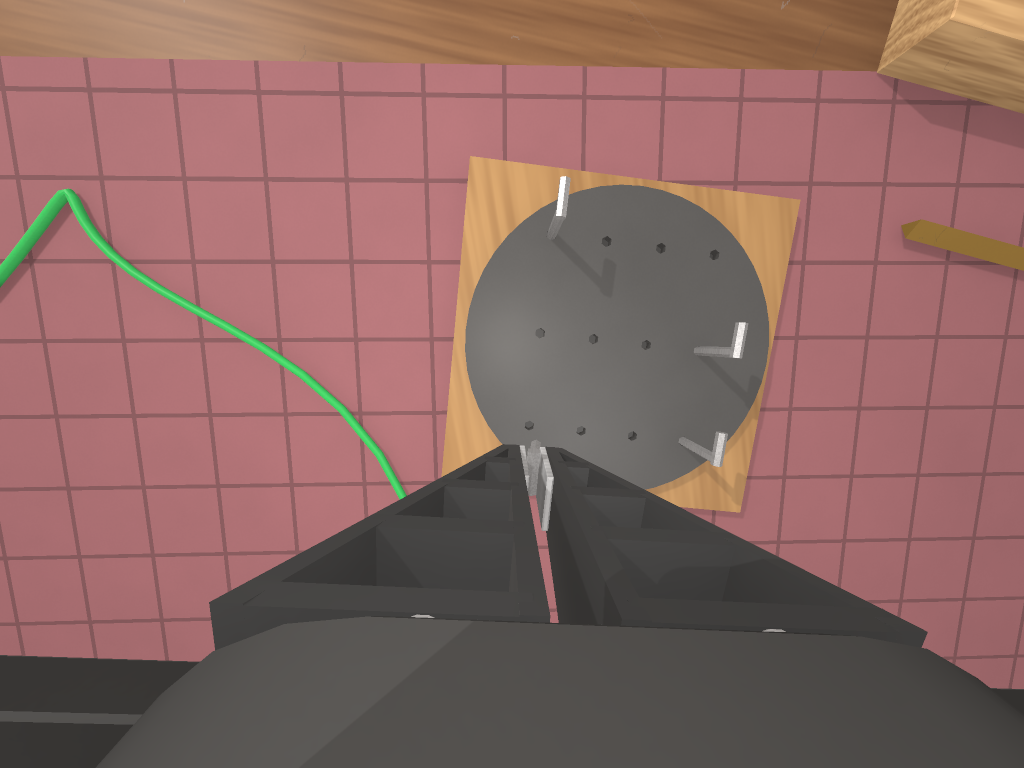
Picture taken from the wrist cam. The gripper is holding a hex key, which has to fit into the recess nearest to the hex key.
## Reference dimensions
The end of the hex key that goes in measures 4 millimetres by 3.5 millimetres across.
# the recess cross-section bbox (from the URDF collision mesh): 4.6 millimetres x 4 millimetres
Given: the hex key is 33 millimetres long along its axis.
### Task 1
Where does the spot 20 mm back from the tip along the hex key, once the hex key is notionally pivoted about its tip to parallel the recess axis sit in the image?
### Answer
(541, 462)
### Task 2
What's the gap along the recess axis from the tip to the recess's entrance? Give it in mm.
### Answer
Unclear from nearly end-on: probably 15 to 32 mm. A look from the side would help.
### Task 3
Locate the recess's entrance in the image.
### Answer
(529, 425)
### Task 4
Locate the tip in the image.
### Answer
(535, 444)
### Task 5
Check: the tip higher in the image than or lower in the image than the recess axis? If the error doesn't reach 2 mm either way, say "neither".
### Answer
neither
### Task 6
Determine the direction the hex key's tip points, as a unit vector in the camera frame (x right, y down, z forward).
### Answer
[0.10, -0.22, 0.97]
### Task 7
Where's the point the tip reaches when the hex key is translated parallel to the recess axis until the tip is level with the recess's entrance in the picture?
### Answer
(530, 426)
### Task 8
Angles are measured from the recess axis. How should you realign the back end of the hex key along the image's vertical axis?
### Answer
Tilt it up
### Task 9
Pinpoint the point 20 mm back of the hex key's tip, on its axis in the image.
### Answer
(532, 468)
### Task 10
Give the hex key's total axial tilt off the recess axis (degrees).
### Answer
9
